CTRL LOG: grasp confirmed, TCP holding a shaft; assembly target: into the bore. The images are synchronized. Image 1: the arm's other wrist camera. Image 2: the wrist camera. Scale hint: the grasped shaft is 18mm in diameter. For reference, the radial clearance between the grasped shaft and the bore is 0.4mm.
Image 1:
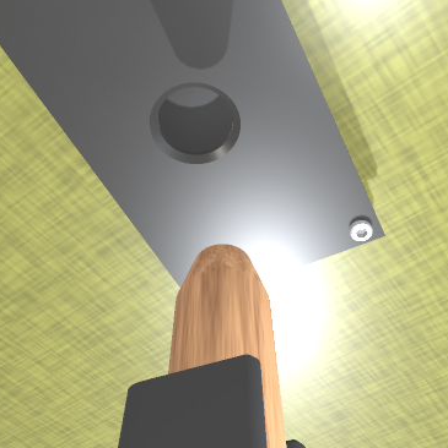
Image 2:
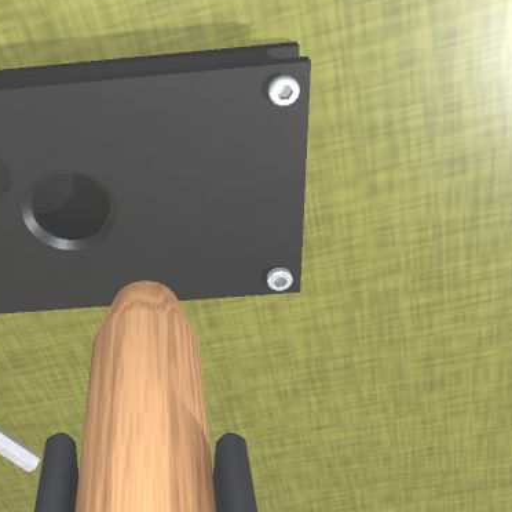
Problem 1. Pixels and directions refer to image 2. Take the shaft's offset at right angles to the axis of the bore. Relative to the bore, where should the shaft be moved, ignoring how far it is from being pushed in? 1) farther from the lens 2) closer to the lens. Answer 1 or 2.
1

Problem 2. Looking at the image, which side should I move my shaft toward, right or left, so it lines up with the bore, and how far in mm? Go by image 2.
Left, 17.8 mm

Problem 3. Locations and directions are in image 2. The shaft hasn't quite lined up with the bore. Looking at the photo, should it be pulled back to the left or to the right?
It should be pulled back to the left.
